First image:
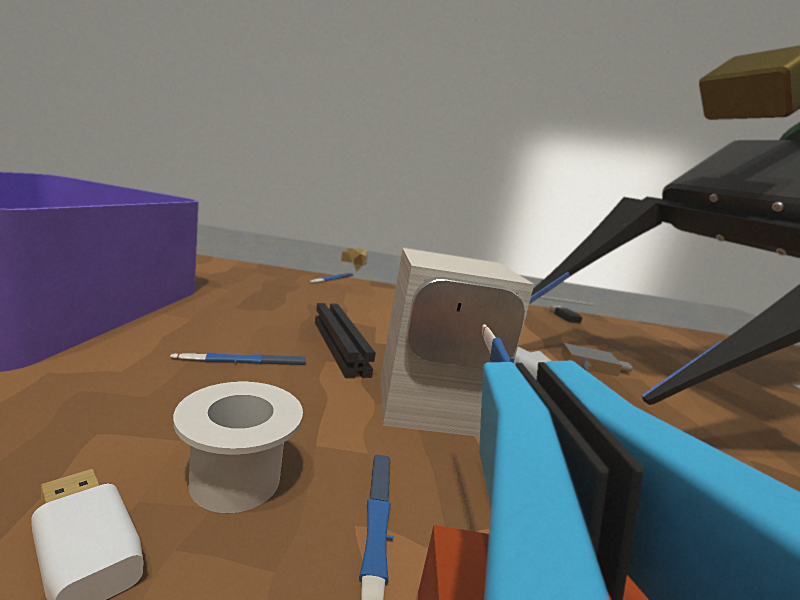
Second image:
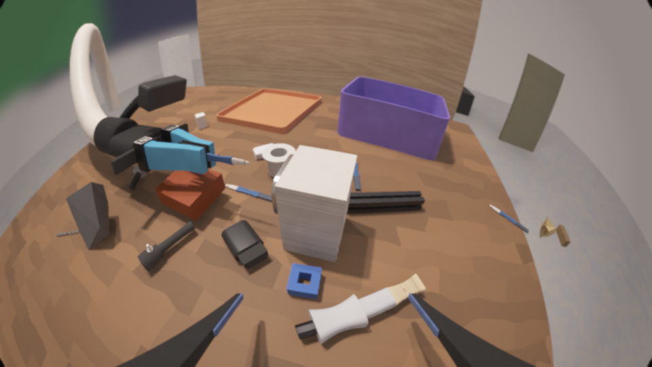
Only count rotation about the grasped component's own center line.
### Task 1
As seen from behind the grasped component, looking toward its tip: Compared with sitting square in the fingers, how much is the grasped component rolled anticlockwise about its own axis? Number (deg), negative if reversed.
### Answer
-3
